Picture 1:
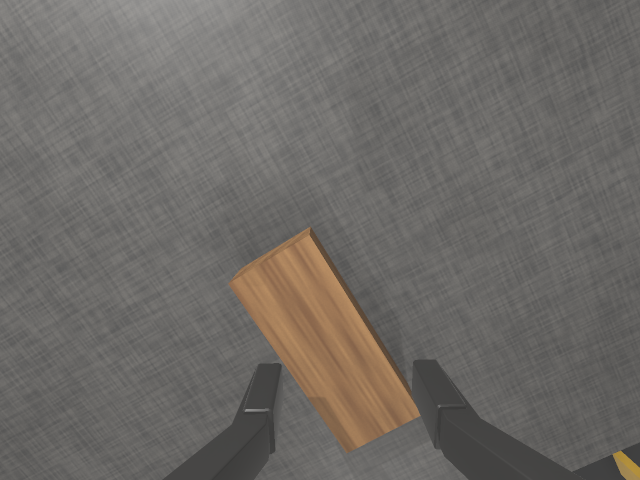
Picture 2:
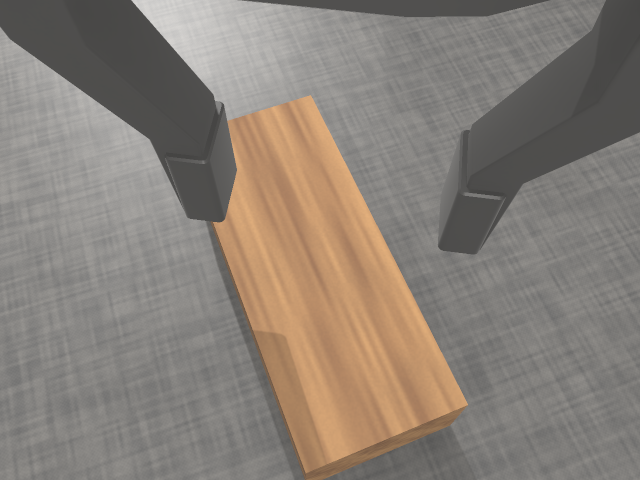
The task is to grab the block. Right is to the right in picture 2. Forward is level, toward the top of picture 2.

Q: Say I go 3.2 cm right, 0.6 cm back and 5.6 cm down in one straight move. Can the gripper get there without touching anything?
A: No
